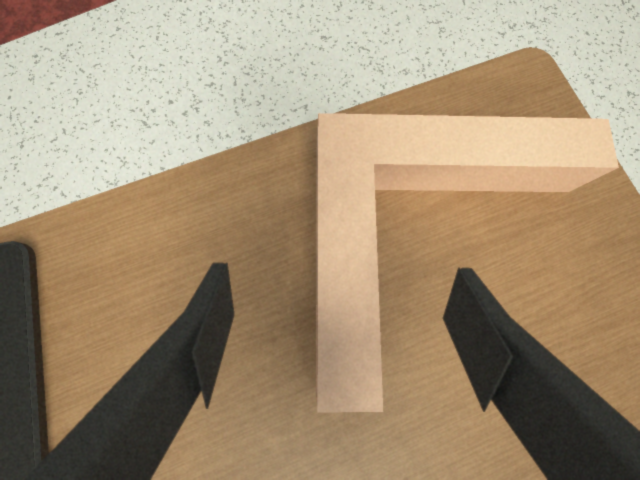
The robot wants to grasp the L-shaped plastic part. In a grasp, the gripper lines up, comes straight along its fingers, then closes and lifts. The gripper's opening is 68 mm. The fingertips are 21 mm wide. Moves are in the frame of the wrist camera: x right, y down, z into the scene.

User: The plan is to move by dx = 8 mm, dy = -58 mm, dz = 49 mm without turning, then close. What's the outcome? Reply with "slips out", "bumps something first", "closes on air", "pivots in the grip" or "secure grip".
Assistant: closes on air
